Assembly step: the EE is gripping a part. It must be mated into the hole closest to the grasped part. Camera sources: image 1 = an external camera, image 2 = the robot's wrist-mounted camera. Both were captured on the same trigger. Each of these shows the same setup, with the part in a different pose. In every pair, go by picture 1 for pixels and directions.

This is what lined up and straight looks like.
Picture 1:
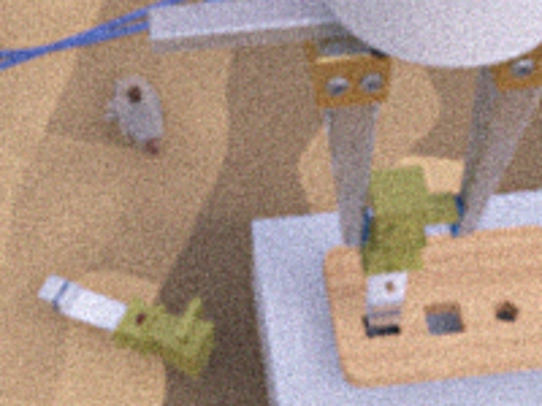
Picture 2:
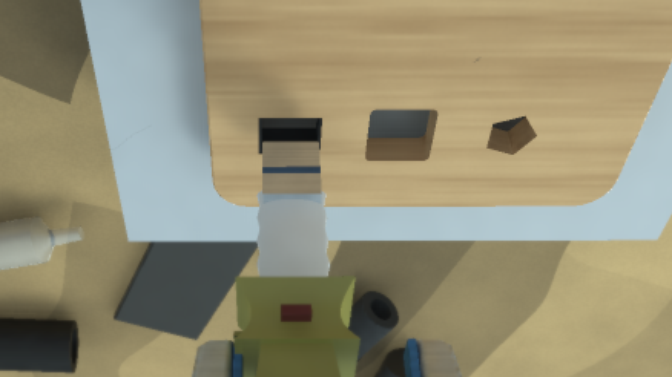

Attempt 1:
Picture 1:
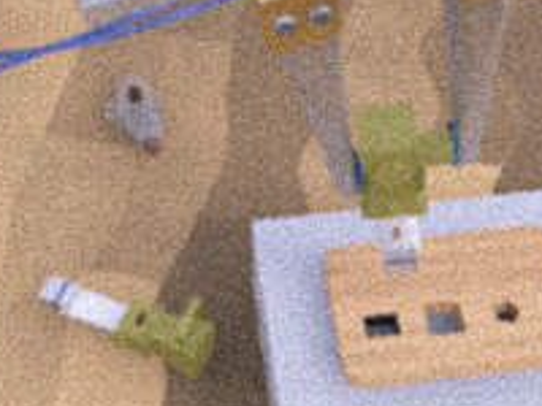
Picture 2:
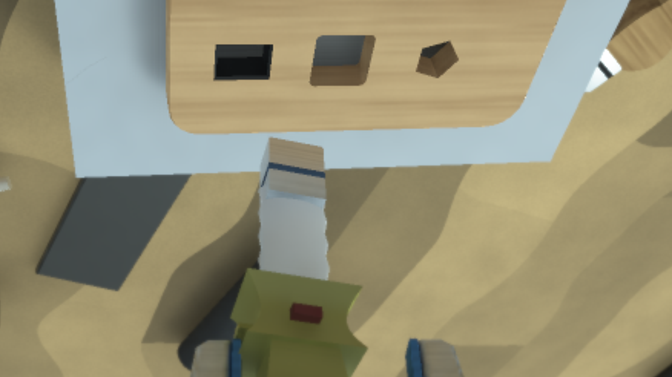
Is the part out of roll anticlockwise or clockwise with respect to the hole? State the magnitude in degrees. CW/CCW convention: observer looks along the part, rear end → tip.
8° clockwise
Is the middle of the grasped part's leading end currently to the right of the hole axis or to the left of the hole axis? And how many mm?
3.6 mm right
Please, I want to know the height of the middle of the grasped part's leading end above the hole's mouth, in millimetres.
29.2
